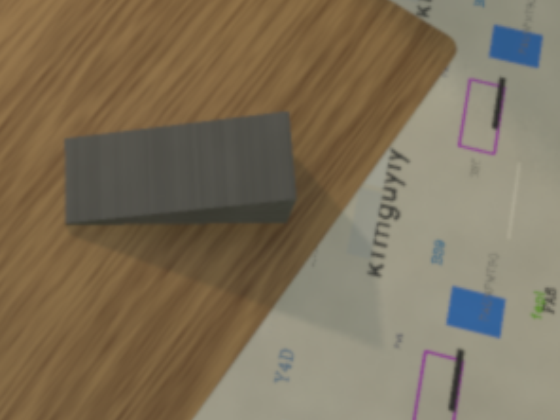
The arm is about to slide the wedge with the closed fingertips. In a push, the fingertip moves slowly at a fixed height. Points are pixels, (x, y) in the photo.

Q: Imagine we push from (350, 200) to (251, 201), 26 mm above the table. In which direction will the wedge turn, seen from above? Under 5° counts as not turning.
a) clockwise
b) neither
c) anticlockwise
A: a
